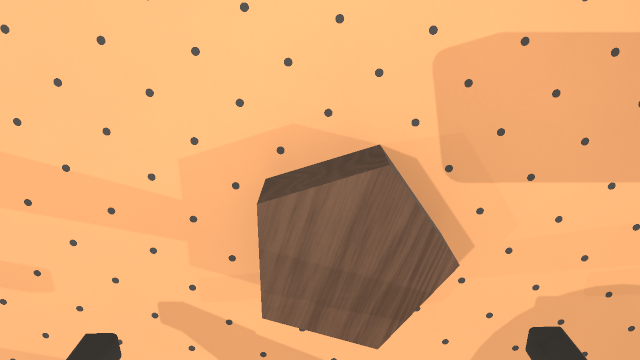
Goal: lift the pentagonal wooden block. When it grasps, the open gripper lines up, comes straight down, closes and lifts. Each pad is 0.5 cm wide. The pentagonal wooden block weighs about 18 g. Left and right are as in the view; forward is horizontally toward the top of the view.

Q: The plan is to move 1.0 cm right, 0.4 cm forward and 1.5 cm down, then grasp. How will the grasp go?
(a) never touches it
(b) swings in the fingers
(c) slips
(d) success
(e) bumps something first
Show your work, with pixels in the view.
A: Open fingertips: (177, 296) and (540, 291)
Their height above the table: 0.5 cm
Way in: clear.
The fingers overlap it by 1.2 cm from their tips.
Width at the pads: 3.7 cm
Once gripped, the pads press on it about 20° from head-on.
Weight: about 18 g
Center of mass: (347, 247), 1.8 cm horizontally from the middle of where it's gripped
The pads can hold that.
Answer: d
